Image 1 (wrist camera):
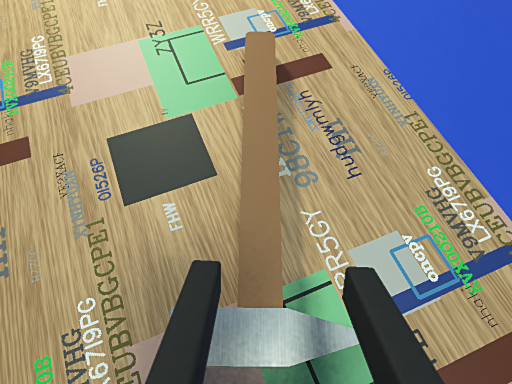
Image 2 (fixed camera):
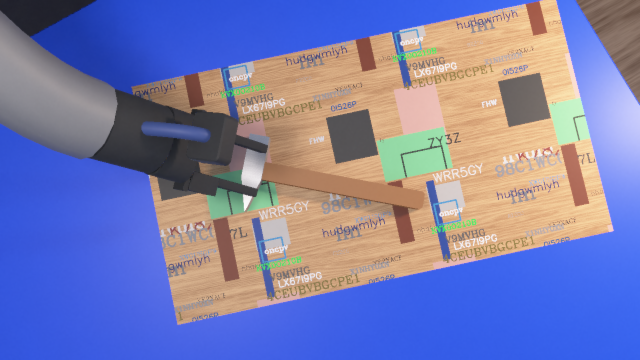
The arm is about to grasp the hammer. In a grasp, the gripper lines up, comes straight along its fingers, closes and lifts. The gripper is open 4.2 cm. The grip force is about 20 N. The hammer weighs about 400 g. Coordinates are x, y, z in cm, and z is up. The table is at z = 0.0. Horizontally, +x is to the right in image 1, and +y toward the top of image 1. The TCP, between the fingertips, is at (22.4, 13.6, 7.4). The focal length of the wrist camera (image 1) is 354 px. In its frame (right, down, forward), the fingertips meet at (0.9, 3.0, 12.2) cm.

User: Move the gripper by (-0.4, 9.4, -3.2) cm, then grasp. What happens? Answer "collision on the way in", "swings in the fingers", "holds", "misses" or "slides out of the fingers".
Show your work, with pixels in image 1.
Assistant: Open fingertips: (225, 123) and (301, 126)
Their height above the table: 4.1 cm
Way in: clear.
Between the pads: nothing. They close 2.6 cm short of it.
Answer: misses

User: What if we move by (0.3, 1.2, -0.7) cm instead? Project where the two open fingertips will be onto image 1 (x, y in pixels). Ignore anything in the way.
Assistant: (232, 250) and (343, 255)

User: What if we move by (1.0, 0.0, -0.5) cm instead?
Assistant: (249, 281) and (366, 286)

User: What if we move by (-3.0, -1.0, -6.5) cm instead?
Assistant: (168, 330) and (253, 334)
